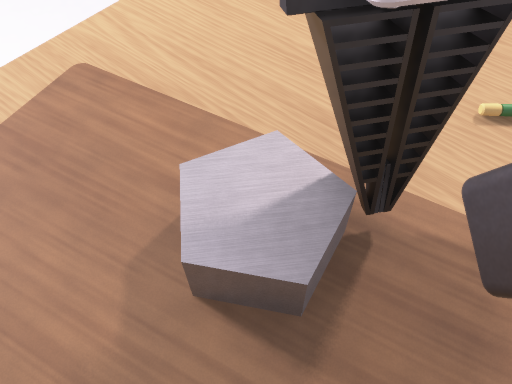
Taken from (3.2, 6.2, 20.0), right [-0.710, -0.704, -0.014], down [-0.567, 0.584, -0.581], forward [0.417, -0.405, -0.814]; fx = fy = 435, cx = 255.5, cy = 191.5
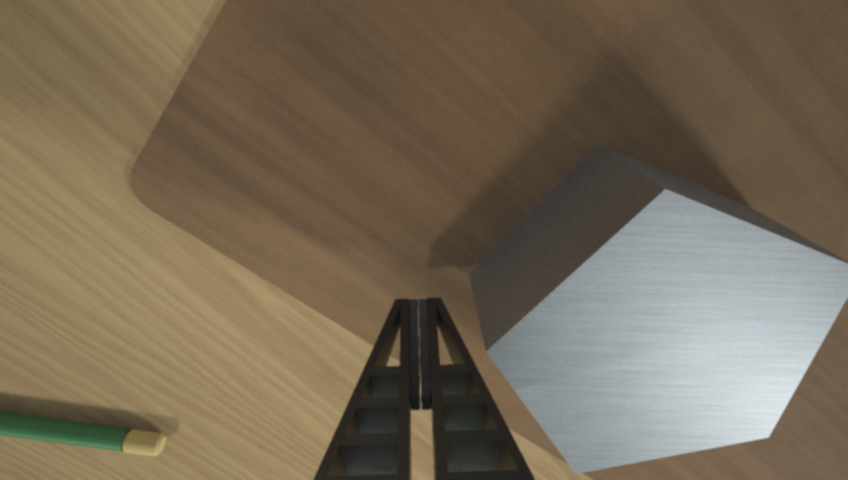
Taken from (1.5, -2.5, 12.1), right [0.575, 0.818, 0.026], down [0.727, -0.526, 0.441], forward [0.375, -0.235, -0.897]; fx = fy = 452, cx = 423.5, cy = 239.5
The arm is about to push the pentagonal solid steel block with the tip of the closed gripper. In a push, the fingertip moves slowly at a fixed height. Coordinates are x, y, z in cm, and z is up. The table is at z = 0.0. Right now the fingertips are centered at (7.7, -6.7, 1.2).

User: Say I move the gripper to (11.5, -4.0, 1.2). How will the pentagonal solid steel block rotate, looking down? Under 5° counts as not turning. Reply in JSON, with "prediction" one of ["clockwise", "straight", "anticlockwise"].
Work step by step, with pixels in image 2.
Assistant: The push goes from (418, 306) to (560, 346).
In image 2, it goes mostly right.
The center of mass is at (635, 313). Projected to the push's height, it's at (625, 300).
The push's line passes below the center of mass.
Pushing right, below the center of mass, turns it counterclockwise.
Answer: {"prediction": "anticlockwise"}

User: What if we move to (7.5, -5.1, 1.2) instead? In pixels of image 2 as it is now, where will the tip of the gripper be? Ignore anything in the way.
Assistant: (461, 274)

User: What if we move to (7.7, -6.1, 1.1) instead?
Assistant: (436, 293)
